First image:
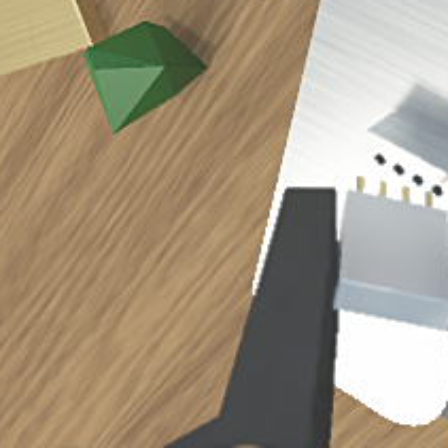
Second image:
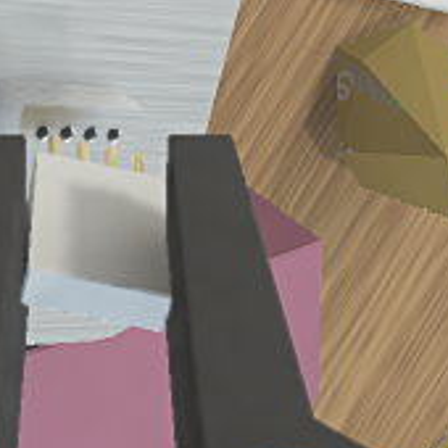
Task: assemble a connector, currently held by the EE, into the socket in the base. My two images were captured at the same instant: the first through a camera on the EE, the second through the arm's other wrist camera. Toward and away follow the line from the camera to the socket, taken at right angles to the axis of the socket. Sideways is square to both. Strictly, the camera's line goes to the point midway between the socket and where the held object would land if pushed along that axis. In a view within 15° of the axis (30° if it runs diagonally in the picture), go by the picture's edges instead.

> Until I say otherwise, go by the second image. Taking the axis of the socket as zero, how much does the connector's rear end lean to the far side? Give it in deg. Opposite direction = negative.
-21
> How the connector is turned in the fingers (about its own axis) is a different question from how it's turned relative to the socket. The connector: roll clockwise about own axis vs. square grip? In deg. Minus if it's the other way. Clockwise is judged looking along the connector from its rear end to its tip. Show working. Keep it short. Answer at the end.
Across its tip, its midline runs from (49, 138) to (142, 158)
Square in the fingers, that would run from (48, 148) to (143, 148)
So it's rolled about 13° clockwise
=> +13
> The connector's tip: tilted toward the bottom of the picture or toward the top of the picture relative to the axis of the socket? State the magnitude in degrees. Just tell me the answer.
up, 21°
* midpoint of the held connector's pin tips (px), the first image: (394, 186)
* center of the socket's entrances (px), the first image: (408, 175)
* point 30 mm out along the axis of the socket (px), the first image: (298, 264)
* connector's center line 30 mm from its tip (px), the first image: (394, 295)
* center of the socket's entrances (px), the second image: (78, 134)
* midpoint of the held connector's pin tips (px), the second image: (96, 148)
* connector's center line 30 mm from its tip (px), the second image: (96, 286)
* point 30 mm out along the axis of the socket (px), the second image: (214, 244)
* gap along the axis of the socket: 4.4 mm
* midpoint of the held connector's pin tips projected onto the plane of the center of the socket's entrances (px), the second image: (78, 134)
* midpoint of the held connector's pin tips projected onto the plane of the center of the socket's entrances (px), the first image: (408, 175)
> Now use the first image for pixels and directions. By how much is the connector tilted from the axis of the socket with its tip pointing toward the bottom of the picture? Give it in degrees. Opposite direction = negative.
-21
